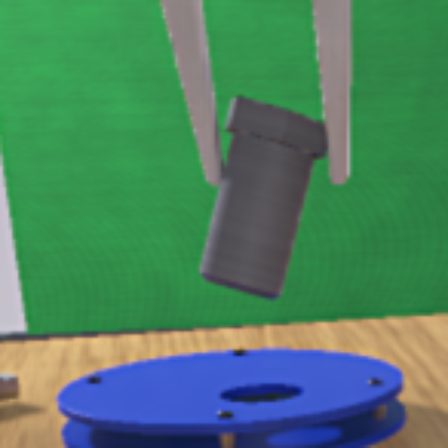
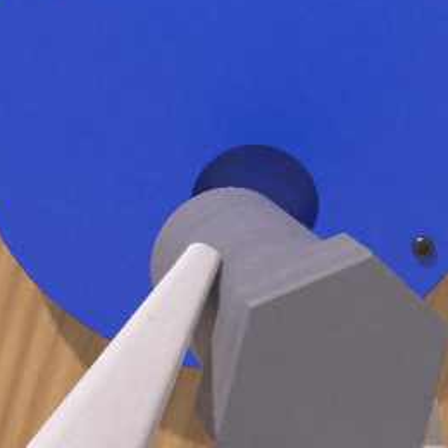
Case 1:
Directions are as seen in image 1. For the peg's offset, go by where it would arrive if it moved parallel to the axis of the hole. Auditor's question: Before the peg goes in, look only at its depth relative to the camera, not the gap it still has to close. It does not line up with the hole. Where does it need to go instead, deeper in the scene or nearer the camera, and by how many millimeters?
Deeper in the scene, 0.7 mm

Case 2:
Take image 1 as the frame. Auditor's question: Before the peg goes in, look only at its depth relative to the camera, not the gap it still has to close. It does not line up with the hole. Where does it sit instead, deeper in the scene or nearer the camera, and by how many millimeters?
Nearer the camera, 0.7 mm

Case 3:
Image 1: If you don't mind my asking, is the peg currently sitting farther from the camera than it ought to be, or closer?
closer

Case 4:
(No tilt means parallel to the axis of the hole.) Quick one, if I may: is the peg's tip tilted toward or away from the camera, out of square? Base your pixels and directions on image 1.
Toward

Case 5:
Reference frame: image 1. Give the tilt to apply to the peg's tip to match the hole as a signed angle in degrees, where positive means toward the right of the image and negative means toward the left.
+19°

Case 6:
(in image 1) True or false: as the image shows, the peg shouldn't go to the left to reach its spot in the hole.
True
